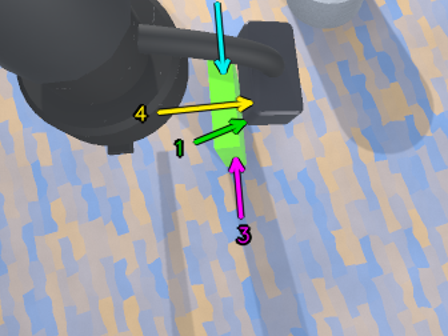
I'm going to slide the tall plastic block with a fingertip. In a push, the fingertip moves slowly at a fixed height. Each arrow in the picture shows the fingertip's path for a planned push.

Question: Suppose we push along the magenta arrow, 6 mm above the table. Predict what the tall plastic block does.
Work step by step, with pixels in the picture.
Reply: The push goes from (241, 216) to (235, 159).
In the picture, it goes mostly up.
The center of mass is at (228, 111). Projected to the push's height, it's at (232, 121).
The push's line passes through the center of mass.
Pushing up, through the center of mass, slides it with almost no turn.
Answer: It slides along with almost no turn.
